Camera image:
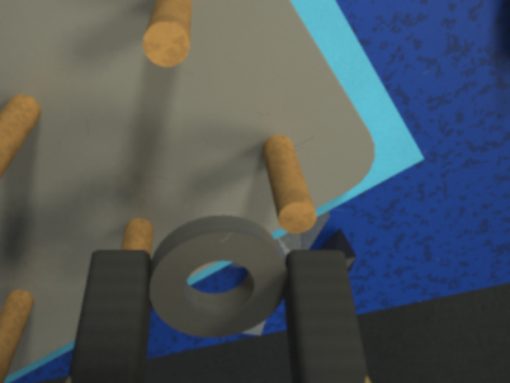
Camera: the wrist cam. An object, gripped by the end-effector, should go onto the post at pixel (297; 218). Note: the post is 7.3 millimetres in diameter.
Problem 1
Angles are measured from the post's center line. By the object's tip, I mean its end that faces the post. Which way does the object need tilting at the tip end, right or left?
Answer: Right
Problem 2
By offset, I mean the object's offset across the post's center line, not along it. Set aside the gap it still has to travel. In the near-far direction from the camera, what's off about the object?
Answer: It's too far from the camera.
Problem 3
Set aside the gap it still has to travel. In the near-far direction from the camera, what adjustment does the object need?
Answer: Move it nearer the camera.
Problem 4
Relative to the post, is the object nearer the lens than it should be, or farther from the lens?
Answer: Farther
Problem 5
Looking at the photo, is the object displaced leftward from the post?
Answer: Yes
